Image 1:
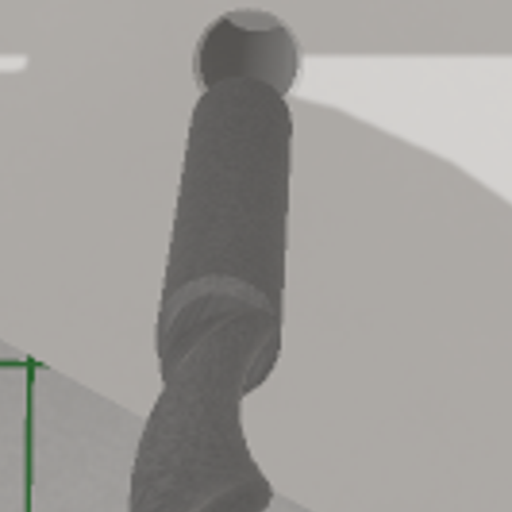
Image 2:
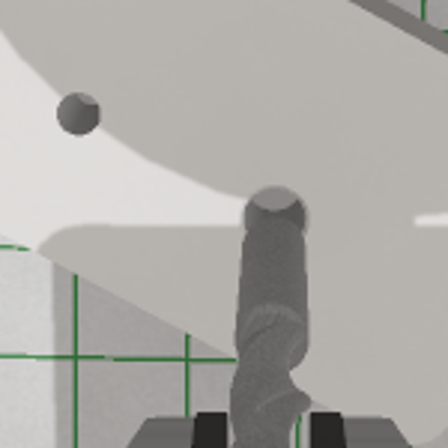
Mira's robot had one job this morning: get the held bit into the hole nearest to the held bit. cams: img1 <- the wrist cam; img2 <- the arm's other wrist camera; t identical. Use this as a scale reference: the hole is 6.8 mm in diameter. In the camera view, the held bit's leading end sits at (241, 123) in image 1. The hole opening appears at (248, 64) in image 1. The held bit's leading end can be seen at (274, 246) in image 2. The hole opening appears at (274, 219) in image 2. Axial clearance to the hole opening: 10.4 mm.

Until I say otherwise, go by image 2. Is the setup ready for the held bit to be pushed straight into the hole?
Yes. It's lined up and straight, so guide it straight in.
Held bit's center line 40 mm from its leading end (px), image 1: (205, 453)
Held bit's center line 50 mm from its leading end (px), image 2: (269, 434)
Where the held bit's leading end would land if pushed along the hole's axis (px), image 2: (273, 219)
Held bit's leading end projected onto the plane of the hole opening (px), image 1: (249, 65)
